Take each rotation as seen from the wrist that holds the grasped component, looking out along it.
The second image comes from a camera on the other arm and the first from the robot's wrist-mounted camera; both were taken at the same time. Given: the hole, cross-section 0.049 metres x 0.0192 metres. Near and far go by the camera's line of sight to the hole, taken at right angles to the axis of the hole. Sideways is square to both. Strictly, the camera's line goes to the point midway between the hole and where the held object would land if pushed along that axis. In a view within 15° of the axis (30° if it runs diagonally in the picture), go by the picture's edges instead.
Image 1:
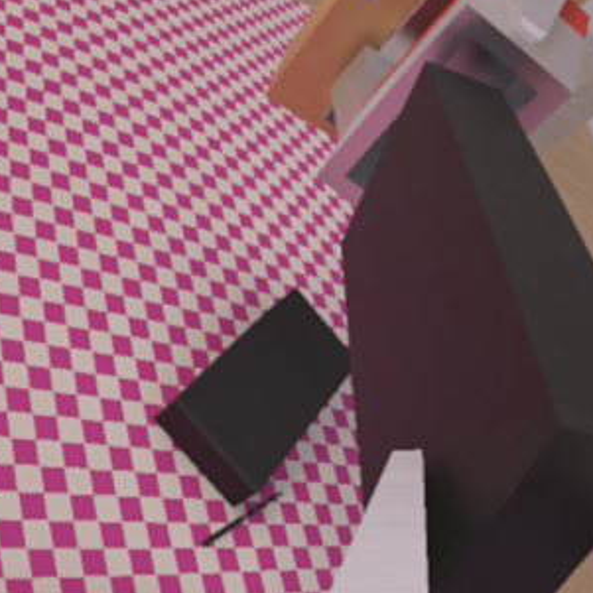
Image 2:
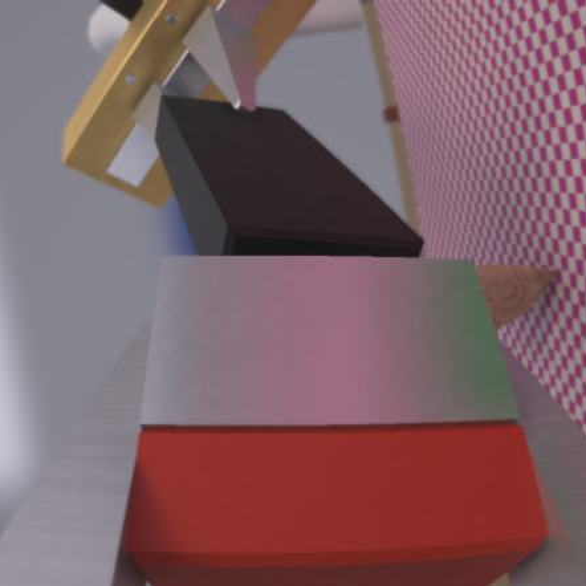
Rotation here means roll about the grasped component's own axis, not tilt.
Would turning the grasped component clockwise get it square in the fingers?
no
